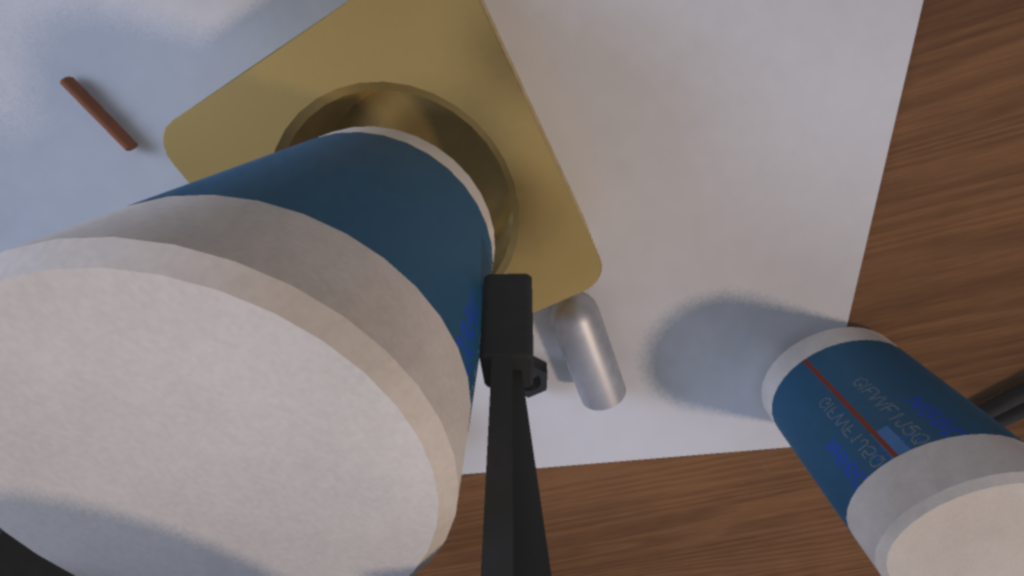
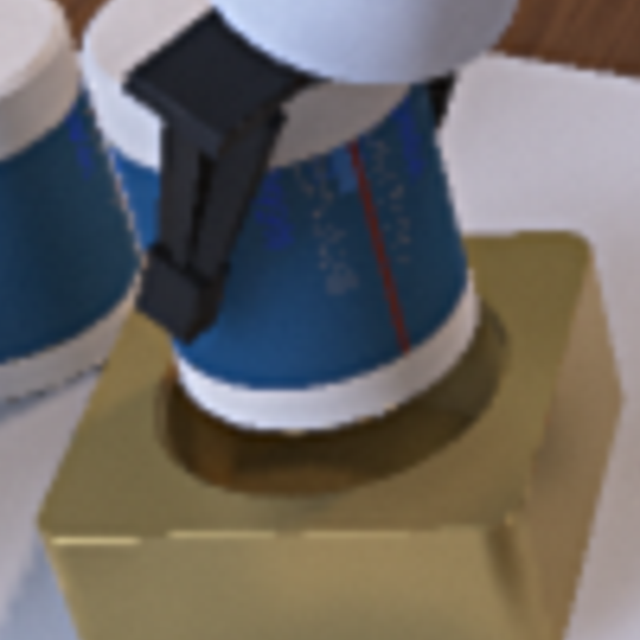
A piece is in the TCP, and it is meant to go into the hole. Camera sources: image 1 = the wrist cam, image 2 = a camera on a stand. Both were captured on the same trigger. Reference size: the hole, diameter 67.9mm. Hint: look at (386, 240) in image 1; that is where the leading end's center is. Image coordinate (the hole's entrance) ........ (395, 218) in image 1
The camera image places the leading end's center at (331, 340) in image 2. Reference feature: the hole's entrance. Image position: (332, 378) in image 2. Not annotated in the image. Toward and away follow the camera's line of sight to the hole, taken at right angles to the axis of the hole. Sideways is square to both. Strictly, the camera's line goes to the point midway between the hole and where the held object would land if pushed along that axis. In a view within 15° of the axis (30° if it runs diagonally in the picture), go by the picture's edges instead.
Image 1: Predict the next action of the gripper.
It's lined up and straight, so guide it straight in.
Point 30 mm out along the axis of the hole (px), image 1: (361, 259)
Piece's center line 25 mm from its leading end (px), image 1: (355, 281)
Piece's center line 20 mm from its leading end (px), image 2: (309, 261)
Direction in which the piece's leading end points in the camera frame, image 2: [0.07, 0.79, 0.61]
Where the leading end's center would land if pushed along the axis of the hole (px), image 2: (342, 381)
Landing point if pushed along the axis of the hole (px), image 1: (396, 227)
